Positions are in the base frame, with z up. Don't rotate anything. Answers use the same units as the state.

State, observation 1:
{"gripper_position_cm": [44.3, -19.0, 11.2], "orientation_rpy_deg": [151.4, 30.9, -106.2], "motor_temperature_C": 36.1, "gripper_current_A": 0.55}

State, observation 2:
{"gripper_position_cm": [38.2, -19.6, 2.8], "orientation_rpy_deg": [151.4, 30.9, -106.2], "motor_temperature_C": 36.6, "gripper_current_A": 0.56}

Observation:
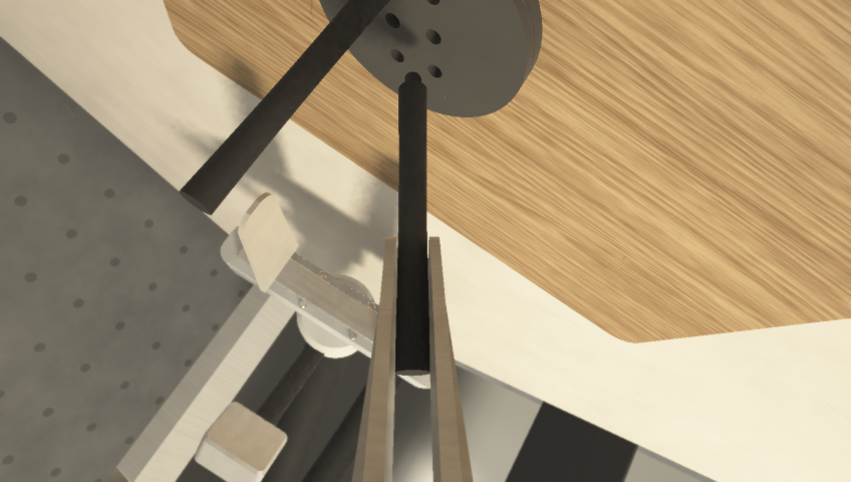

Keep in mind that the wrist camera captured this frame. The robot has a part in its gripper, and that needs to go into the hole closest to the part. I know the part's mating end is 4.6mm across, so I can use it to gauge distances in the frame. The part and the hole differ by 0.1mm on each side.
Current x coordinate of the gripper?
38.2

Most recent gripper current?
0.56 A

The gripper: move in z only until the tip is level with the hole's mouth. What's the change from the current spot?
[0.0, 0.0, -1.1]

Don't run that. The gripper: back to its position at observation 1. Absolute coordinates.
[44.3, -19.0, 11.2]
